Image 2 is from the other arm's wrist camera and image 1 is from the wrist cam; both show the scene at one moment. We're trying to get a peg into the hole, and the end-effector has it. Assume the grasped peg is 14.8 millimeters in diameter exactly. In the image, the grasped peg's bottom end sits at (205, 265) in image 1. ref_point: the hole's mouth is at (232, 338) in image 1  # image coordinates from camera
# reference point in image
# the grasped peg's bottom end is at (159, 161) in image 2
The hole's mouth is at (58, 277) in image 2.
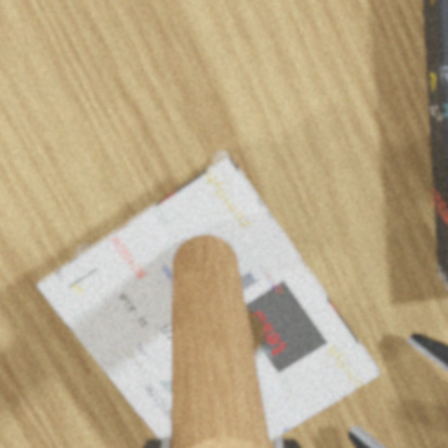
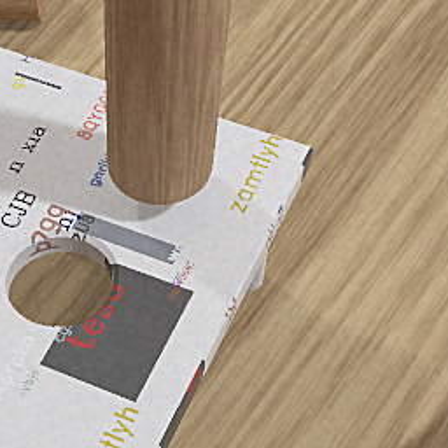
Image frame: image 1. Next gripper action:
Tilt the peg's back end 2° left, pivoting on its tip. Shift the peg 6.2 mm right and 20.0 mm away from the camera. Then push it straight in.
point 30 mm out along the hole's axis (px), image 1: (233, 396)
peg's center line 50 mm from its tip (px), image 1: (213, 359)
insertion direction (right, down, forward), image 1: [0.00, -0.34, 0.94]
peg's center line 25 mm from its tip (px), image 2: (166, 24)
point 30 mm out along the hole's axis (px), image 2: (40, 123)
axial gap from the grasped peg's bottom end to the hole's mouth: 5.7 mm
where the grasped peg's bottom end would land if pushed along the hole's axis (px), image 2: (159, 188)
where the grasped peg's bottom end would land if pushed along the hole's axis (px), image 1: (205, 257)
